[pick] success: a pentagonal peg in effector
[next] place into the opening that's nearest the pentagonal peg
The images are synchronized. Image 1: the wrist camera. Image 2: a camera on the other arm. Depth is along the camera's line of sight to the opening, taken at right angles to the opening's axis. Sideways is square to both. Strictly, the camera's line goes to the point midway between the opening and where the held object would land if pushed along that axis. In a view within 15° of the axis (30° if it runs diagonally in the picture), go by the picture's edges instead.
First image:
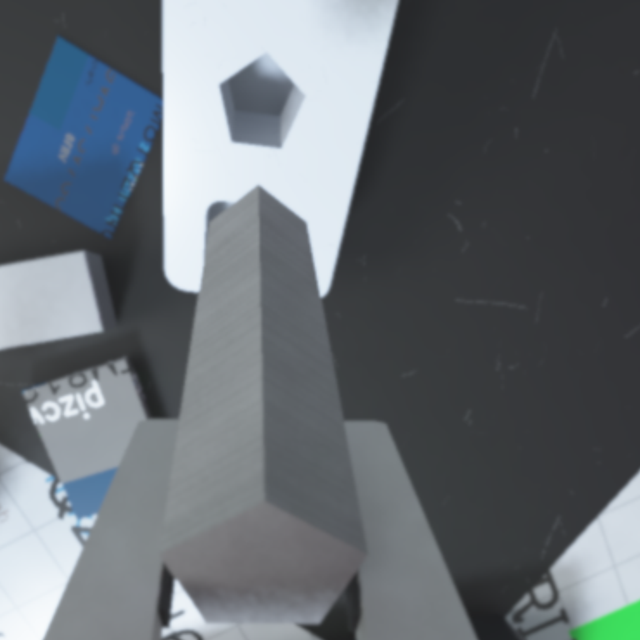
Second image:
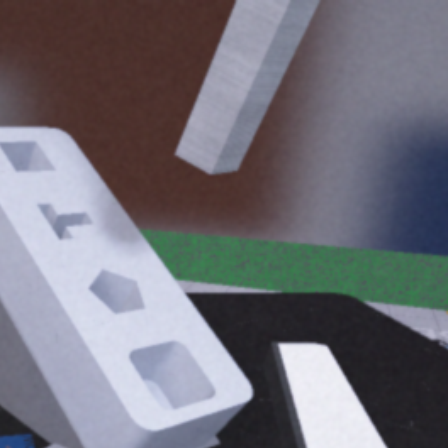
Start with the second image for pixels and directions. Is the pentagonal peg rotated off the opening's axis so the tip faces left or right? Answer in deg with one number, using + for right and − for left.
6

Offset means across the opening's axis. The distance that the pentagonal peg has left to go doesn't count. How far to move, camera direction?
2.5 mm away from the camera.

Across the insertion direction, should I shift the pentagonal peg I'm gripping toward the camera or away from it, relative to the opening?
I should shift it away from the camera.

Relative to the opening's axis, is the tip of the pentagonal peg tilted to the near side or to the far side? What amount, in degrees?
5° to the near side

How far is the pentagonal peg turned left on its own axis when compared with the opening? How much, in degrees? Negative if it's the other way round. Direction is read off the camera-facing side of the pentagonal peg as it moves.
-7
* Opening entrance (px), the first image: (260, 106)
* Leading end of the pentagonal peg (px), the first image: (258, 238)
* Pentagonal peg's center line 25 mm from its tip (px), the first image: (258, 281)
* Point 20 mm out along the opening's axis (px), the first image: (260, 130)
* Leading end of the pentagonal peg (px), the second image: (204, 157)
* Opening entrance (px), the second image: (117, 291)
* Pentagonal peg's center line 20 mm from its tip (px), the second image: (229, 101)
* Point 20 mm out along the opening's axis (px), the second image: (135, 259)
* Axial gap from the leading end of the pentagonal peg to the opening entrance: 74.2 mm
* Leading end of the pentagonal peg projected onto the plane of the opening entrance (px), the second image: (124, 299)
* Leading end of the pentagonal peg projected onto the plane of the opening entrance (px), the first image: (260, 123)

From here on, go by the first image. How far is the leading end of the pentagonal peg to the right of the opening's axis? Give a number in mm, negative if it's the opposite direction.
0.2
